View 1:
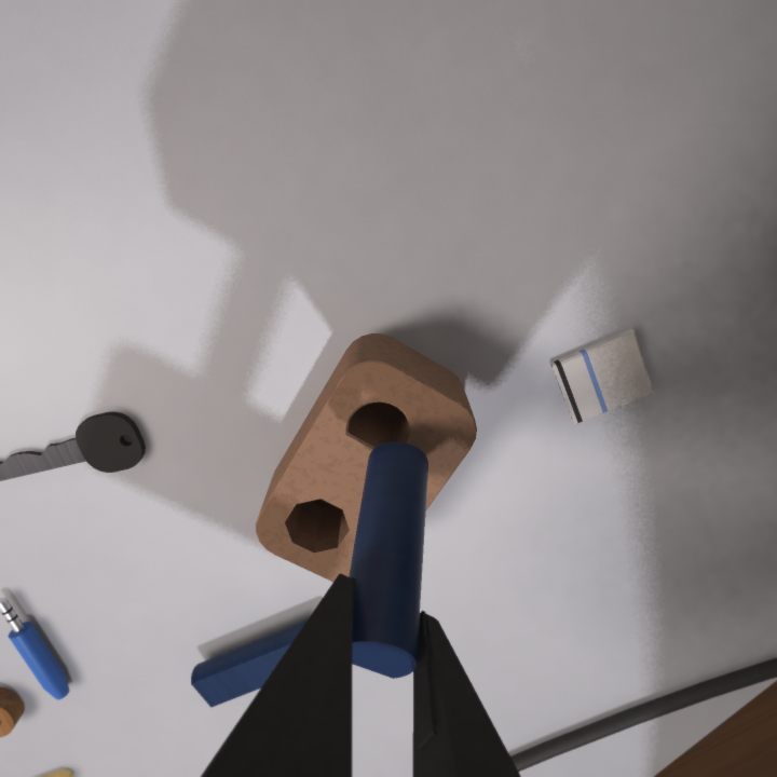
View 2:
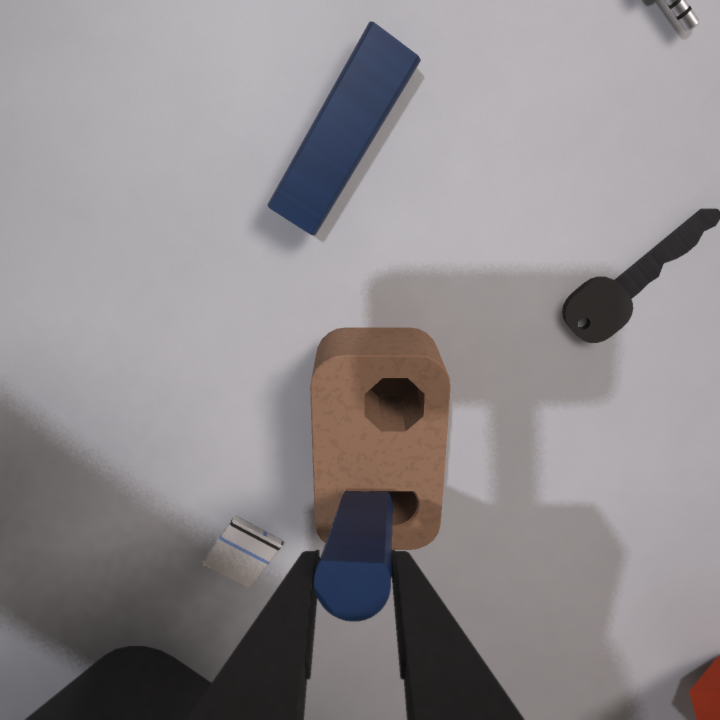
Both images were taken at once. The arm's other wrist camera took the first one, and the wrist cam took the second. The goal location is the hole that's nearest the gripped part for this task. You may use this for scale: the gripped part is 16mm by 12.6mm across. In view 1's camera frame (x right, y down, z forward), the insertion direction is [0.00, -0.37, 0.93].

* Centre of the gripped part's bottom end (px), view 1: [398, 462]
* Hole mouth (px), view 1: [378, 431]
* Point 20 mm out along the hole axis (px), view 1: [378, 468]
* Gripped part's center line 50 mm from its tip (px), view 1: [377, 649]
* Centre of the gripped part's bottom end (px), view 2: [366, 506]
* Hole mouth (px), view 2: [391, 505]
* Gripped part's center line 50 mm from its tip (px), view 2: [353, 578]
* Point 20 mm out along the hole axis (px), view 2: [395, 549]
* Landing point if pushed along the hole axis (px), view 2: [366, 496]
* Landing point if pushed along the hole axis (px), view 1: [397, 454]

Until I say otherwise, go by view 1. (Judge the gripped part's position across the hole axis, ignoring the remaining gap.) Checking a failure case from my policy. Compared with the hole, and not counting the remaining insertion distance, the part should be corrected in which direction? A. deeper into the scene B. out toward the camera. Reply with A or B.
B

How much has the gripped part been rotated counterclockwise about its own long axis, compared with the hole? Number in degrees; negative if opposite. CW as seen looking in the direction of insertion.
0.0

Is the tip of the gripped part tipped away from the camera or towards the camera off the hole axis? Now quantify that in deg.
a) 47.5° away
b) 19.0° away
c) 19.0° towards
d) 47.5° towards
c

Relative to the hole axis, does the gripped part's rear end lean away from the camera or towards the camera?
Away

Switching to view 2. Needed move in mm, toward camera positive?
-3.9 mm

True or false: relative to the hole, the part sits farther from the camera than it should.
False
